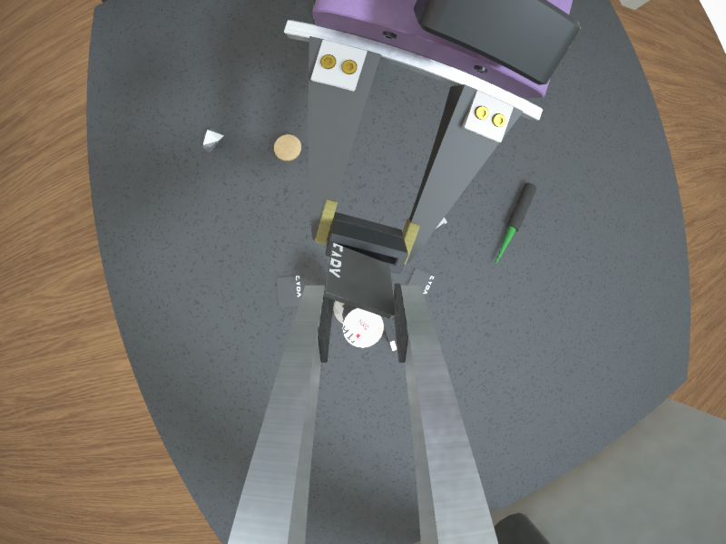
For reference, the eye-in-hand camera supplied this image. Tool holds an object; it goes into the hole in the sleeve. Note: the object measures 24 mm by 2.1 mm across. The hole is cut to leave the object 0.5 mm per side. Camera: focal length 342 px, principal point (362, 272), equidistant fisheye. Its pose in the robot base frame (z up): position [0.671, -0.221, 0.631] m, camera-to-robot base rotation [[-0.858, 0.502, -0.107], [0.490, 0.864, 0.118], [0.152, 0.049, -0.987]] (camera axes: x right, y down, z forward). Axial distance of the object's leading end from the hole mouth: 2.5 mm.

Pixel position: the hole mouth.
(366, 254)
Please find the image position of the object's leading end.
(361, 255)
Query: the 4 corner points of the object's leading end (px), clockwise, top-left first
(333, 242), (389, 264), (387, 268), (331, 247)
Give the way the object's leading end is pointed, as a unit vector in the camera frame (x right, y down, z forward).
[0.00, -0.55, 0.84]
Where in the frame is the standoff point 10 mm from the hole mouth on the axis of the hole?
(367, 267)
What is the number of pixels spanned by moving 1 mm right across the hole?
2.5
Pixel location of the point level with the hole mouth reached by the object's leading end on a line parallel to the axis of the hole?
(361, 252)
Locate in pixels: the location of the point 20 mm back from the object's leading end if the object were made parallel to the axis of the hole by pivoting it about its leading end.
(361, 283)
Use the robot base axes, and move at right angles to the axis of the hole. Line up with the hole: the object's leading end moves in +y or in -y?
+y
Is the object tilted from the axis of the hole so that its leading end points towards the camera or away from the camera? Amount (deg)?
1.2° towards
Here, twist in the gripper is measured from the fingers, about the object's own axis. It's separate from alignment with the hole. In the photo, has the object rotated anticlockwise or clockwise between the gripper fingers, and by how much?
It has rotated 23.7° clockwise between the fingers.
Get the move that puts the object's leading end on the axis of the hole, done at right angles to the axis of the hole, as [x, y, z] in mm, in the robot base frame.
[-1.7, 2.0, -0.2]
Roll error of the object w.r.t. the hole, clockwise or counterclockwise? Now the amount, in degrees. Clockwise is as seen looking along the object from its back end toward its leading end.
7.1° clockwise
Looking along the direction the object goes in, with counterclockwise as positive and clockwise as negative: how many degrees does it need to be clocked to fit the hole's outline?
7.1°
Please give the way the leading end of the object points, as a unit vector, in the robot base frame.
[-0.36, -0.37, -0.85]
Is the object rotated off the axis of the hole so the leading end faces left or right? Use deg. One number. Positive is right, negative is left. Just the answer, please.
1.1
